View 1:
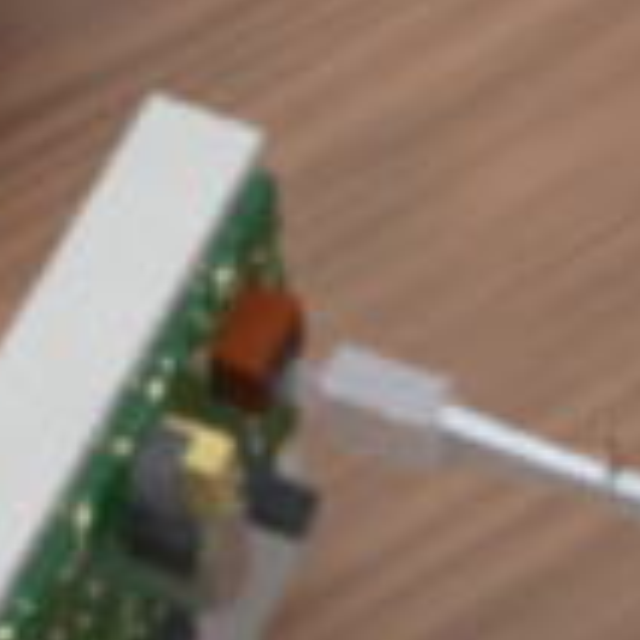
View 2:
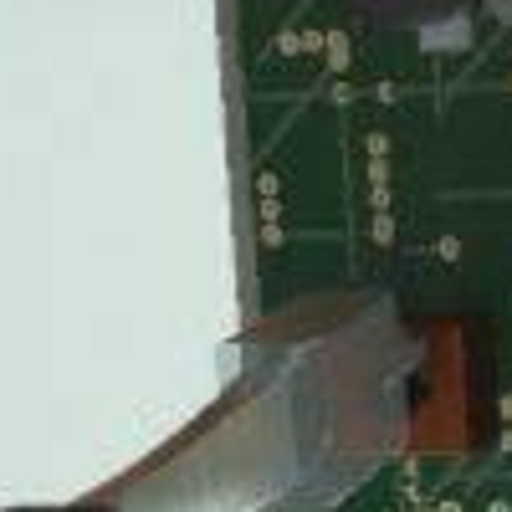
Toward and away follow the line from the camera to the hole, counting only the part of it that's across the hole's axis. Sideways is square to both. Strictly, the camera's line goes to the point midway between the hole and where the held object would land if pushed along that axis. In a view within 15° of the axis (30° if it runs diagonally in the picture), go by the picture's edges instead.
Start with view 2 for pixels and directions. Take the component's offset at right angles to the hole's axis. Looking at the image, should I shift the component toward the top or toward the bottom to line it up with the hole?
Shift it toward the bottom of the image.
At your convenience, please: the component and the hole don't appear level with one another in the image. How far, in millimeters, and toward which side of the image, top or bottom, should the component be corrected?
Toward the bottom, 2.6 mm
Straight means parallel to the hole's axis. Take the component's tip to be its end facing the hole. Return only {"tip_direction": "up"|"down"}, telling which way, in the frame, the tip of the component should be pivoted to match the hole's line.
{"tip_direction": "down"}
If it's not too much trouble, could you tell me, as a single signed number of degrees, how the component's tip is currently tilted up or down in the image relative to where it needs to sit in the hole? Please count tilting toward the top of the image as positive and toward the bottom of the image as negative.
+6°
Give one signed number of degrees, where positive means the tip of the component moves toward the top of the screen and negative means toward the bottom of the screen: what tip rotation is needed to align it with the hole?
-6
